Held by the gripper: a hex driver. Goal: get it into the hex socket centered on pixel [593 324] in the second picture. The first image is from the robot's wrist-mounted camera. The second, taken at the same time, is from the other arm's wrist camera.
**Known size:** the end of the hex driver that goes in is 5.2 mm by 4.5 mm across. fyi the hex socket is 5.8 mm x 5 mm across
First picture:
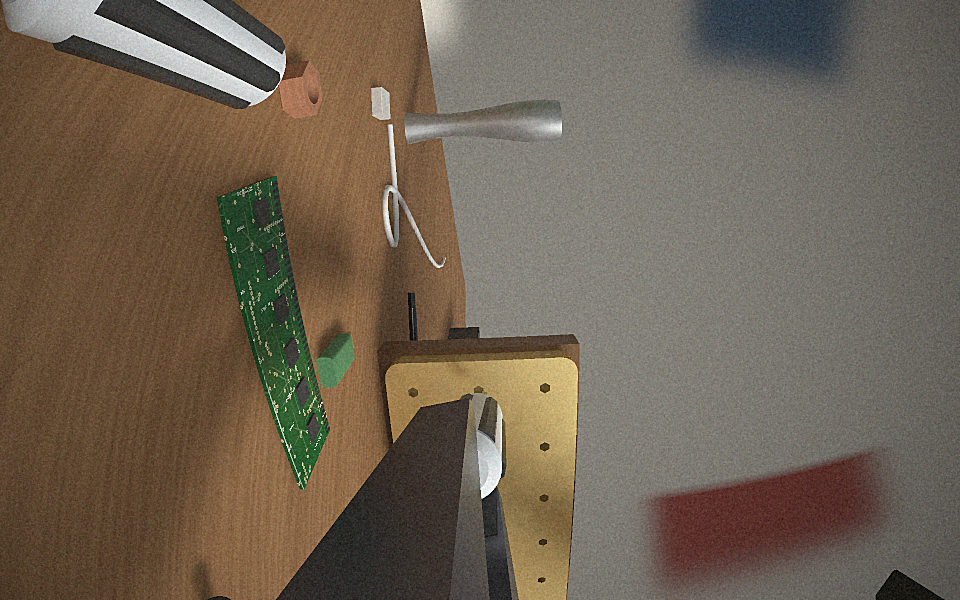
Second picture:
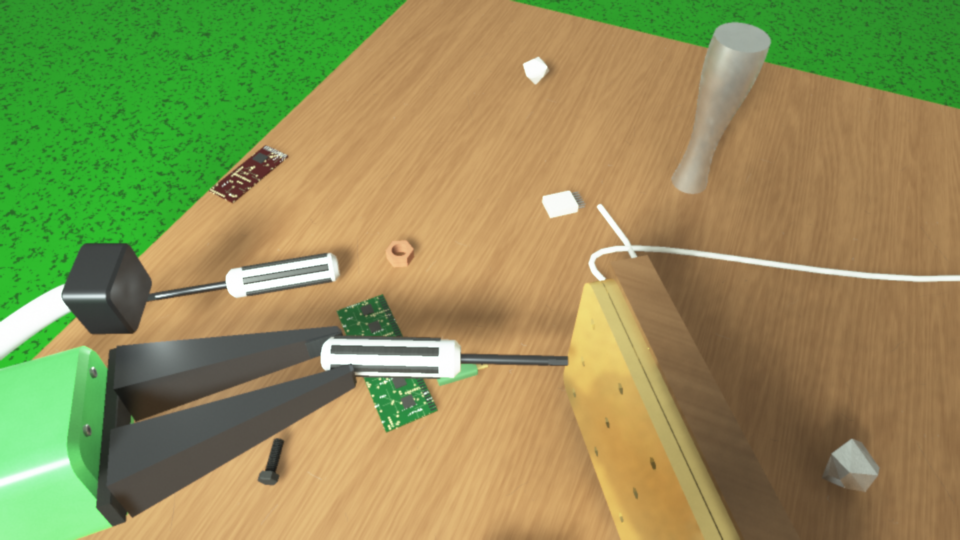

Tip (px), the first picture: (483, 396)
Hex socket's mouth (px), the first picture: (545, 388)
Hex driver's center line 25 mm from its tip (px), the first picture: (481, 404)
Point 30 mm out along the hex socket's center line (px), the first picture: (552, 413)
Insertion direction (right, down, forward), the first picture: [0.03, -0.20, 0.98]
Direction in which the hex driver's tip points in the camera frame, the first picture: [0.05, 0.07, 1.00]
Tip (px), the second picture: (568, 361)
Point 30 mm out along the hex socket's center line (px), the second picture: (530, 337)
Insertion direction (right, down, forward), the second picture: [0.97, -0.18, 0.16]
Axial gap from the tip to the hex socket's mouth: 8.0 mm
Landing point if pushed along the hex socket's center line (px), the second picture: (583, 357)
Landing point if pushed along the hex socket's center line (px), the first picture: (483, 389)
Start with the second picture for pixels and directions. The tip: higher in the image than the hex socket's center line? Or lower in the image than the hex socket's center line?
Lower
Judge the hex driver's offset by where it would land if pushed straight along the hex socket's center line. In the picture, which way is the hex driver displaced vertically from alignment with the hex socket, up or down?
Down
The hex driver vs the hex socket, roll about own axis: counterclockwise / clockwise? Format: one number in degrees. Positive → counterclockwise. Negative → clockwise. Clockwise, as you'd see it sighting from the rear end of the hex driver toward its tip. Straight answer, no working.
11
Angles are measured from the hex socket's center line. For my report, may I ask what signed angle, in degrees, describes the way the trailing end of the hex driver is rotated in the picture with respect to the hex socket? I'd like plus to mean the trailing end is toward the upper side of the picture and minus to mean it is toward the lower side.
+13°
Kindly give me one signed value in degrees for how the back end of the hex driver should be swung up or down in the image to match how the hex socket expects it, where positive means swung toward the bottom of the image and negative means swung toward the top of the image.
+13°
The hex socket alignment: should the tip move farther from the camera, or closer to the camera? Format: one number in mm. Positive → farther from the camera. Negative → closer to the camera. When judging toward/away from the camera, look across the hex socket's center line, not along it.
-27.0
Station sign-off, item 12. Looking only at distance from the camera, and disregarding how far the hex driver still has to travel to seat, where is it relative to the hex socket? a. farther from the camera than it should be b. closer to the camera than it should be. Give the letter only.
a
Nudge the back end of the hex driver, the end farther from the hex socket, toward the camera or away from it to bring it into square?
Toward the camera
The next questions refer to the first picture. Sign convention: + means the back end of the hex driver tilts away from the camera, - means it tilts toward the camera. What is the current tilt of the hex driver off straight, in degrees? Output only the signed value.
-15
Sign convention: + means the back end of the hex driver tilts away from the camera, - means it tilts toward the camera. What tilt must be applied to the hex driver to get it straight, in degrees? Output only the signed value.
+15
